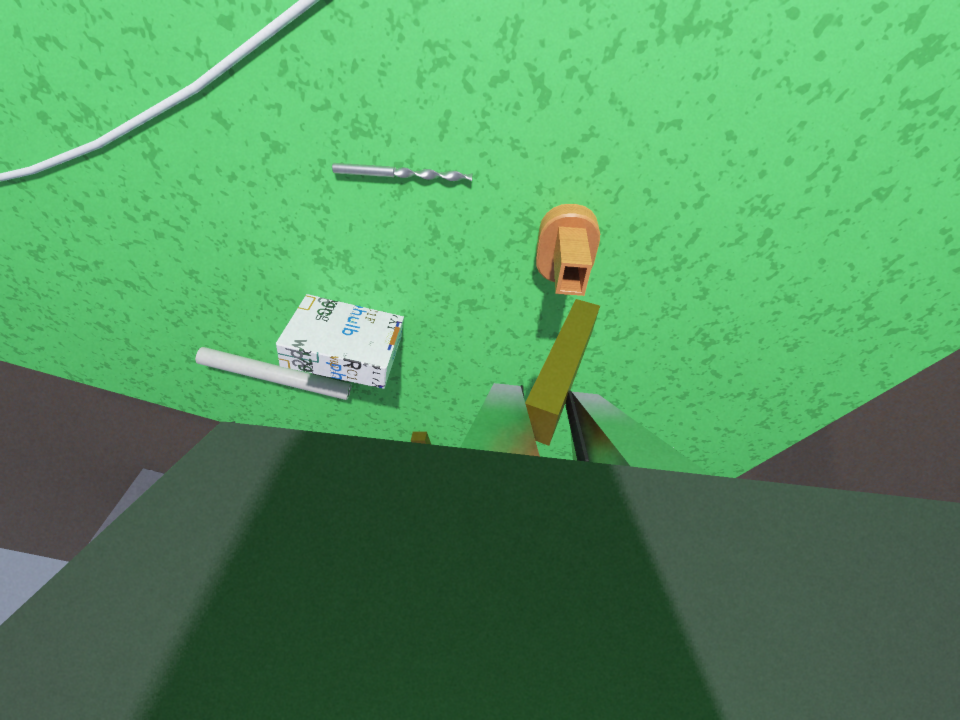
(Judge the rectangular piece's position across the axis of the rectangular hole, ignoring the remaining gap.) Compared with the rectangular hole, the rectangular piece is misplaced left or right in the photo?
Right
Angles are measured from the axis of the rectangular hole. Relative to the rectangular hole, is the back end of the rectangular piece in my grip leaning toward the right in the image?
No
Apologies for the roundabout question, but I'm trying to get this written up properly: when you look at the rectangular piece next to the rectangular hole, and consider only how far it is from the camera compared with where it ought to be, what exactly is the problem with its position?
It's too close to the camera
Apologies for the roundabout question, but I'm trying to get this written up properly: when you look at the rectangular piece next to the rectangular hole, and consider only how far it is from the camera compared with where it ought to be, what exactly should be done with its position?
Move it farther from the camera
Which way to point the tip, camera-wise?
Toward the camera.
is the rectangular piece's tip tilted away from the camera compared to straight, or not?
yes
